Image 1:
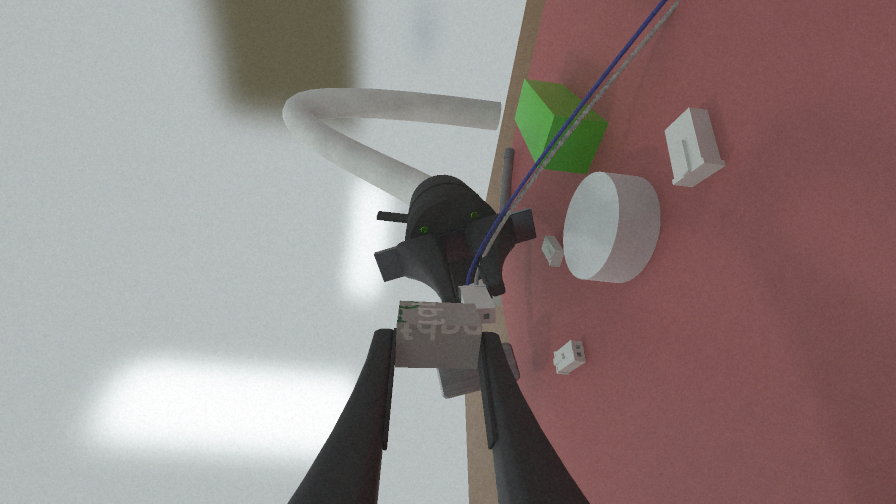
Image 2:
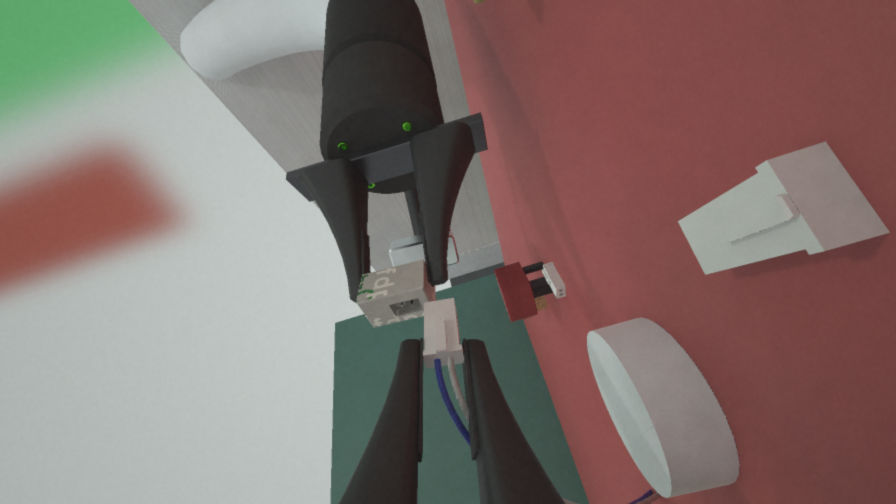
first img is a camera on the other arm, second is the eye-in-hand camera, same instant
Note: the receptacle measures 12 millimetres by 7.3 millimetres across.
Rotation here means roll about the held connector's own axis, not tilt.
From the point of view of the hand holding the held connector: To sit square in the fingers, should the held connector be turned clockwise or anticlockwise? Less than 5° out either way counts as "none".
clockwise

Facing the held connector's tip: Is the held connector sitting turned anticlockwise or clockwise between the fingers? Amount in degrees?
clockwise, 13°

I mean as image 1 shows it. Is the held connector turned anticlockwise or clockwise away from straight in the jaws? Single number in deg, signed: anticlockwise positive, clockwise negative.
-13

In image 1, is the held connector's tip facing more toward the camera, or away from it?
toward
